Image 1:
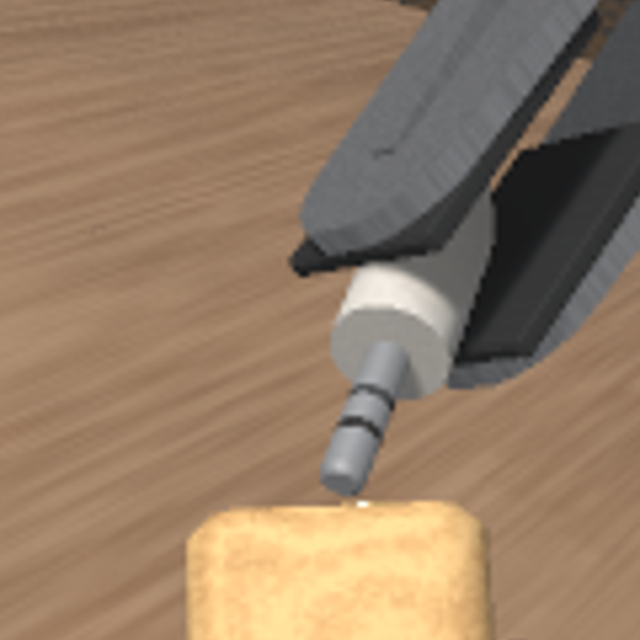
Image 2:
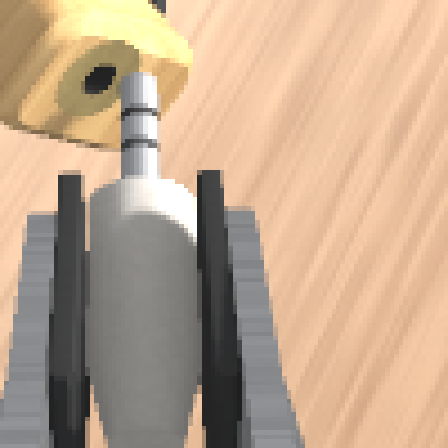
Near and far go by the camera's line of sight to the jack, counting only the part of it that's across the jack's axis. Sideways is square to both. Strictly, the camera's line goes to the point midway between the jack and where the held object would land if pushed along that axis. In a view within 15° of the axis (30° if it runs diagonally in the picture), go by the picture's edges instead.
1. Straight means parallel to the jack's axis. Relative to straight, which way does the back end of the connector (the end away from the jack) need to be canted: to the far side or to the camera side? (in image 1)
Camera side

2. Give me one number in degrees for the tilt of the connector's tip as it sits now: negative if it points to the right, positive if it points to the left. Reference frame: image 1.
+17°

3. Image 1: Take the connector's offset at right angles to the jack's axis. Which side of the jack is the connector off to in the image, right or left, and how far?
Left, 1.9 mm

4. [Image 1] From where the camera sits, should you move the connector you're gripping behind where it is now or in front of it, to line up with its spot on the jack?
Behind

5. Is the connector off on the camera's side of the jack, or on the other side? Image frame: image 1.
the camera's side

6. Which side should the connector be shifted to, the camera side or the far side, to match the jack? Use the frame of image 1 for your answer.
The far side, 2.3 mm.
